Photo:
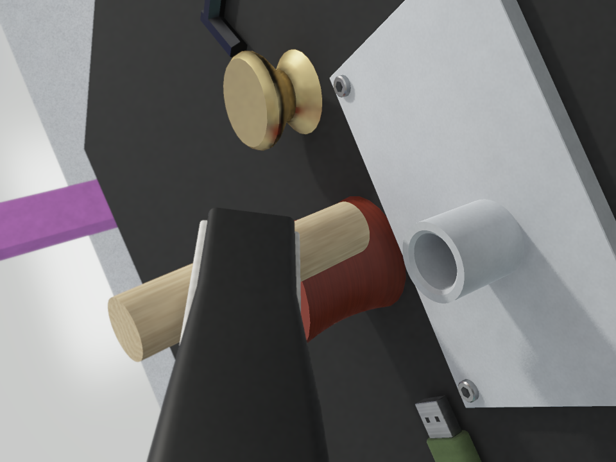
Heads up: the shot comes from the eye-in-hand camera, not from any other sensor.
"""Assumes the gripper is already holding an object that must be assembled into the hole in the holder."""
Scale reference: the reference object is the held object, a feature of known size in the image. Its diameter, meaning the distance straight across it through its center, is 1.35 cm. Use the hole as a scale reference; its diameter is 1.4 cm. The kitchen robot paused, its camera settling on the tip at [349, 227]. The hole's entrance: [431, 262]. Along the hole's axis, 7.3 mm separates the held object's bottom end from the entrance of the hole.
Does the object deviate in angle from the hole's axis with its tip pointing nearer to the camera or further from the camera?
further
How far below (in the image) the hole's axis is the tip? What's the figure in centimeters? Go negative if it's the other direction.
-1.5
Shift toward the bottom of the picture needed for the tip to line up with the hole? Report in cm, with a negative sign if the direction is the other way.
+1.5
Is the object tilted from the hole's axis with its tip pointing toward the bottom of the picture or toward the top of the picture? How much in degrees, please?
4° up
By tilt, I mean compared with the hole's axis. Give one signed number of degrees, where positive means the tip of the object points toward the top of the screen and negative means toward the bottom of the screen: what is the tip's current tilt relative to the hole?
4
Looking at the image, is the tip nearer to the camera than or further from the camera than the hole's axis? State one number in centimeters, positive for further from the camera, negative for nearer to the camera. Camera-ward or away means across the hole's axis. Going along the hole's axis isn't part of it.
+1.6
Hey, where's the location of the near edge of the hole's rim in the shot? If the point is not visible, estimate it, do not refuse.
[450, 257]
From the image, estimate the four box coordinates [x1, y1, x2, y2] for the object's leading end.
[331, 201, 369, 252]
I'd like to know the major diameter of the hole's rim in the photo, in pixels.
60
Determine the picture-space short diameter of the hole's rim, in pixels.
38
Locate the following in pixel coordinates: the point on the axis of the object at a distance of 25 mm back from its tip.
[272, 262]
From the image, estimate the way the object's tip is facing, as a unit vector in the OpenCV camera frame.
[0.74, -0.32, 0.59]
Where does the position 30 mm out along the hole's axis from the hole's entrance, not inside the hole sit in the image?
[327, 306]
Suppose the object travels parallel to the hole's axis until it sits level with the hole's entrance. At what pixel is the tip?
[372, 219]
